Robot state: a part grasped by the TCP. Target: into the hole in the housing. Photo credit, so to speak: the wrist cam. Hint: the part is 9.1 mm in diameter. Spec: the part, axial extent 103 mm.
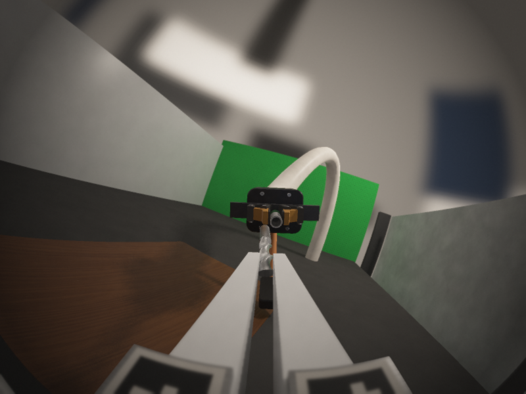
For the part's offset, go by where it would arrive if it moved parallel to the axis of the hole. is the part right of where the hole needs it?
no
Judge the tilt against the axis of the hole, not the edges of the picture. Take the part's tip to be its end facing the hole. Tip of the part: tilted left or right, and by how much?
Left by 2°
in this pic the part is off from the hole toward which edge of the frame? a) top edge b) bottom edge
b
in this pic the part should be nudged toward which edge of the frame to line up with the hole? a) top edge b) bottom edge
a
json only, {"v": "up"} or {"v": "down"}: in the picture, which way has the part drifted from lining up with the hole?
{"v": "down"}
